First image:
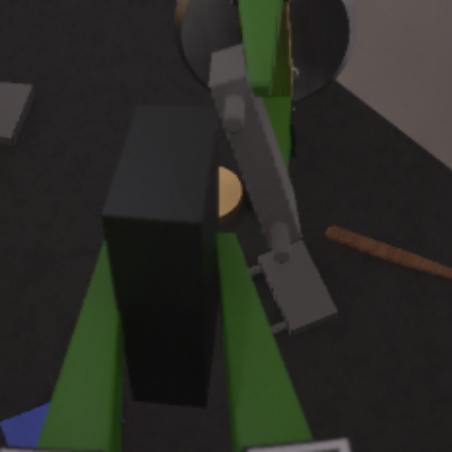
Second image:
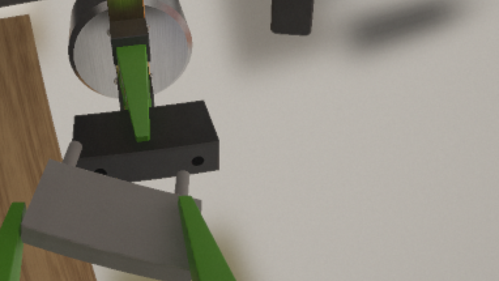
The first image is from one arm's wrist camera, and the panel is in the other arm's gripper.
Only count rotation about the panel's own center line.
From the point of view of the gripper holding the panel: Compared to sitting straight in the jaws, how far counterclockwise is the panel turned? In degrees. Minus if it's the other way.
-13
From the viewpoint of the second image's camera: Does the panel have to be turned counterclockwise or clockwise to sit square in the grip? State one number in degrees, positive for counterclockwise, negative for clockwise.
13
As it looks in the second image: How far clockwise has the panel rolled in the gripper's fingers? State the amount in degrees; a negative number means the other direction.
13
